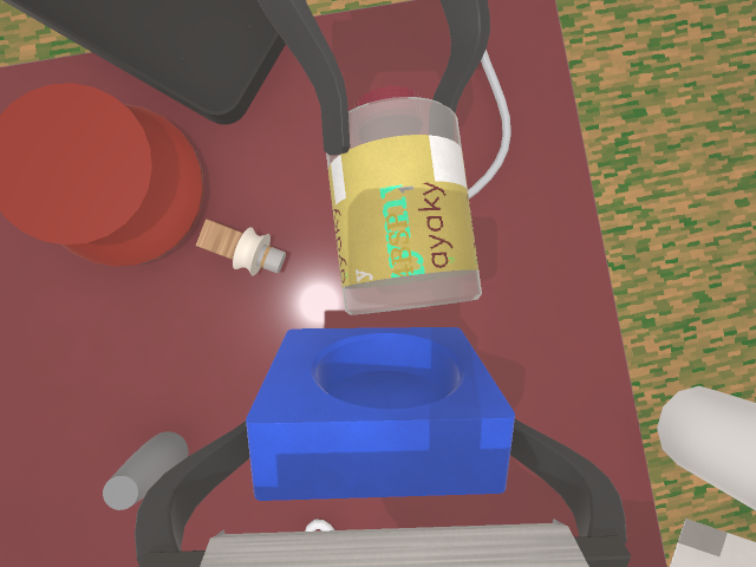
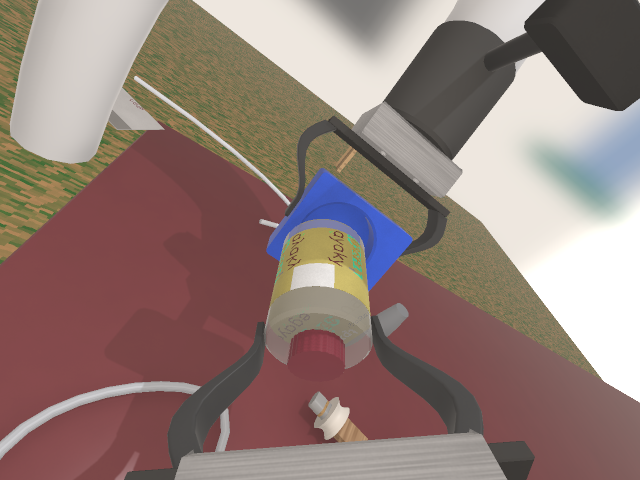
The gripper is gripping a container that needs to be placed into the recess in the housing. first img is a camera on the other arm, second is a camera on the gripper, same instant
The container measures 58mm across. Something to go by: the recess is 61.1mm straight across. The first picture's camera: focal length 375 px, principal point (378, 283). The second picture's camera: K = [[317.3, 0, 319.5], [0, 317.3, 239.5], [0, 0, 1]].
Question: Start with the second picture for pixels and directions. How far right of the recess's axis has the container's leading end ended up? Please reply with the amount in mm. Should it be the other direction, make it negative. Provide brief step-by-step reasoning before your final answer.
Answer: Leading end at (323, 250), recess at (336, 242)
Gap along the axis ≈ 23.8 mm
Pushed straight in, it lands at (321, 239)
Its miss has a component of 13.8 px left
Scale that way ≈ 1.26 px/mm
Offset = 13.8 / 1.26 = 11.0 mm
Answer: -11.0

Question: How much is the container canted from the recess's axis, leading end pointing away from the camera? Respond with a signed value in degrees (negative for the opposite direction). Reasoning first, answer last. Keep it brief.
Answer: Leading end at (323, 250)
50 mm back along its center line: (320, 305)
If it were straight, that would be at (330, 281)
The difference has a component of 22.7 px away from the camera
At about 1.53 px/mm, that's 22.7 / 1.53 = 14.8 mm
Its rear end leans asin(14.8 / 50) = 17° that way, so its leading end points towards the camera
Answer: -17

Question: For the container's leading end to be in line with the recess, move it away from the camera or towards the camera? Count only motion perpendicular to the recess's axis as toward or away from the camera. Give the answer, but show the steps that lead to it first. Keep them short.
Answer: The second picture: leading end at (323, 250), recess at (336, 242)
The first picture: leading end at (412, 307), recess at (387, 363)
Let g be the gap along the axis, d the offset away from the second picture's camera, and s the offset to the right in the second picture
s ≈ -10.9 mm
In the second picture it looks 2.5 mm out along the axis: 0.35 g + 0.94 d + 0.06 s = 2.5
In the first picture it looks 23.9 mm out along the axis: 0.88 g + 0.26 d - 0.4 s = 23.9
Solving: g = 23.8 mm, d = -5.5 mm
Answer: away

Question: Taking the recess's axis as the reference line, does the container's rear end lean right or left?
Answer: left
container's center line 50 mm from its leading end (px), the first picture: (398, 192)
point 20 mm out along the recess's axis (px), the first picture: (388, 320)
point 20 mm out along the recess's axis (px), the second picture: (339, 251)
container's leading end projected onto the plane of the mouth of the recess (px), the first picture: (411, 357)

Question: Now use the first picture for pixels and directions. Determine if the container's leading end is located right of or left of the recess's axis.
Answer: right

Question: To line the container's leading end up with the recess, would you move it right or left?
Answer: left
